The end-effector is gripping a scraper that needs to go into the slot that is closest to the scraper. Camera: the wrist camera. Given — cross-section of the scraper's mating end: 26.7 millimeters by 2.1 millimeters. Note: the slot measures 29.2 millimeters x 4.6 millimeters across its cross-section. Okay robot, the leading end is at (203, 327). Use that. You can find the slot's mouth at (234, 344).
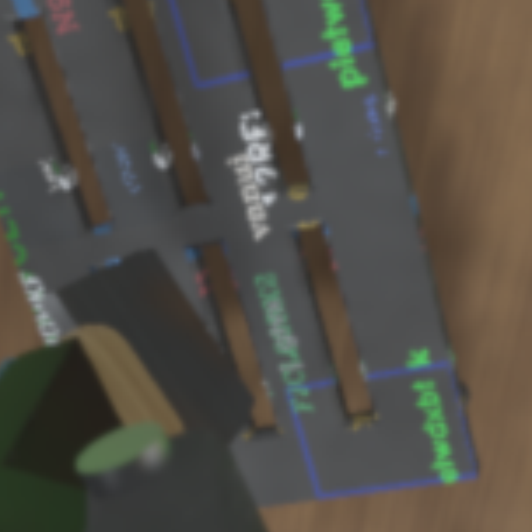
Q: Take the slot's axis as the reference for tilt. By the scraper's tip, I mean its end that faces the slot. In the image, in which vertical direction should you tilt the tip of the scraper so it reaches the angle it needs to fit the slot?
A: Up
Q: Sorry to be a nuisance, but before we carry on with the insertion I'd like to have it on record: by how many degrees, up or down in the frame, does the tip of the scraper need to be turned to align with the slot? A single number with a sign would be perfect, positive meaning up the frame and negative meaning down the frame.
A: +6°
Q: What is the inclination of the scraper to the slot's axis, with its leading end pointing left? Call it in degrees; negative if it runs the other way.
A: 6
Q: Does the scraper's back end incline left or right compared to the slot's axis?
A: right
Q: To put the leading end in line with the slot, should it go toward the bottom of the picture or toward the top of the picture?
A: down
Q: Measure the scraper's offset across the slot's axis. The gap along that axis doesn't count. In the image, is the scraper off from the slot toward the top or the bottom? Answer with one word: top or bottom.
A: top
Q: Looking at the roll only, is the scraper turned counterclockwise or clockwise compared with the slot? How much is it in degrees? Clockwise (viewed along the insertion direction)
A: counterclockwise, 19°
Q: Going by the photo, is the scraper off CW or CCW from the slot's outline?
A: It's off 19° CCW.
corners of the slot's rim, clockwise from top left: (190, 250), (219, 244), (277, 432), (248, 437)
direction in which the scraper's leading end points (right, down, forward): [0.06, -0.28, 0.96]
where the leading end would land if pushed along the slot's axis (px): (214, 317)
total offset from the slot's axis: 5 mm
